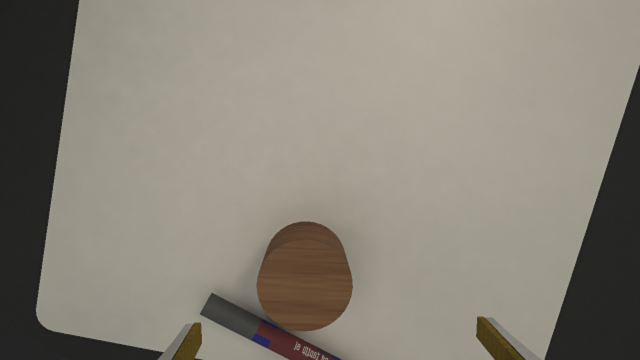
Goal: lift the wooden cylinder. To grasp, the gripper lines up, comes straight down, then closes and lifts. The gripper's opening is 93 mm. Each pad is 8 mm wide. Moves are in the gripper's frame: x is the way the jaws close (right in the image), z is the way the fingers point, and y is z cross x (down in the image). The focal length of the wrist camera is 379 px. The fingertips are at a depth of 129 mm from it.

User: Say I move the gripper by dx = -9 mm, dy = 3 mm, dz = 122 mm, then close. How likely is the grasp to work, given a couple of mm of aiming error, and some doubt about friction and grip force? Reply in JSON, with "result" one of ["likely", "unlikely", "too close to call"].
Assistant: {"result": "unlikely"}

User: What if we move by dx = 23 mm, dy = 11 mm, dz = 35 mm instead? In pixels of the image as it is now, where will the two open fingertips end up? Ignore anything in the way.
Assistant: (279, 312) and (491, 307)

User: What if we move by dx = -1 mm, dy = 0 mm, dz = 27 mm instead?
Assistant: (218, 296) and (444, 292)
